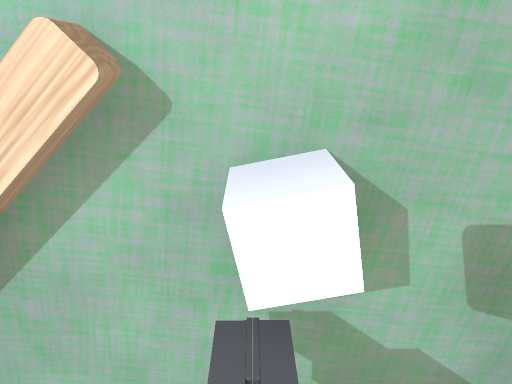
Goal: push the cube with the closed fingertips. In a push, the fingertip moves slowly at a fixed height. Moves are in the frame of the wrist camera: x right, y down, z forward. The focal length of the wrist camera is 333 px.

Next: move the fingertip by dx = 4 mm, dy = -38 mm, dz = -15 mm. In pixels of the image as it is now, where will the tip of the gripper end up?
[263, 242]

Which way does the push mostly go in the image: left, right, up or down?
up

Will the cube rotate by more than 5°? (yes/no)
yes
